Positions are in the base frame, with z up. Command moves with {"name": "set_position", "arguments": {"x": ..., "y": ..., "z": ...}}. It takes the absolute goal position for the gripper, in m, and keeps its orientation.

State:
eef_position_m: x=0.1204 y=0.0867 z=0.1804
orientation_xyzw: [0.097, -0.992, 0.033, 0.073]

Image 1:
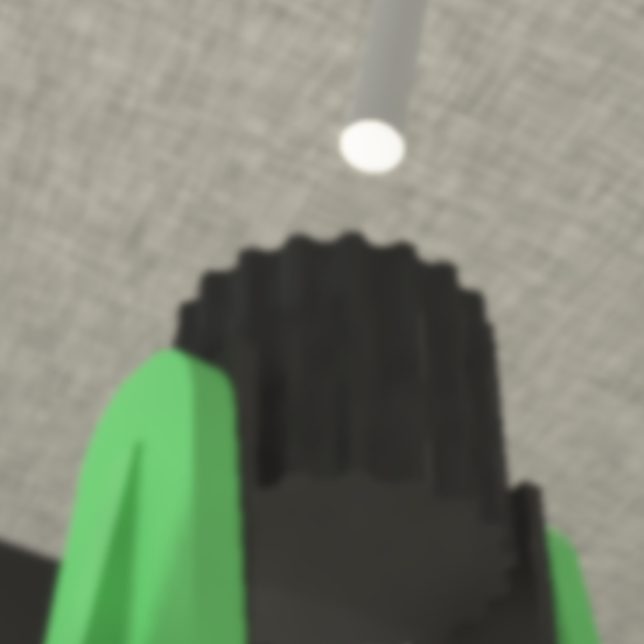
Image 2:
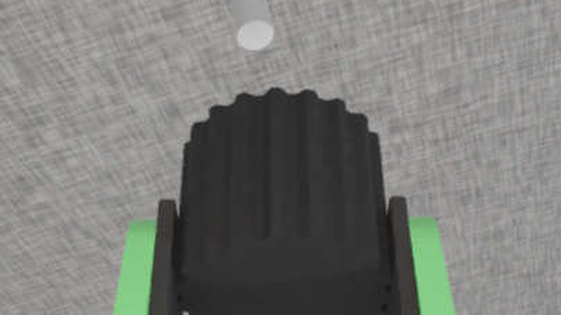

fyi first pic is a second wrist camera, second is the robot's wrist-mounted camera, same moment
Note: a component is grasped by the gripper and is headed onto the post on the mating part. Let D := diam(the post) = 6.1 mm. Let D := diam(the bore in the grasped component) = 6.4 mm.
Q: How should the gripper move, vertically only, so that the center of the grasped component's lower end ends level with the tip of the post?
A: {"name": "set_position", "arguments": {"x": 0.1204, "y": 0.0867, "z": 0.1530}}

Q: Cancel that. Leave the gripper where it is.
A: {"name": "set_position", "arguments": {"x": 0.1204, "y": 0.0867, "z": 0.1804}}

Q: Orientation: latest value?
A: [0.097, -0.992, 0.033, 0.073]
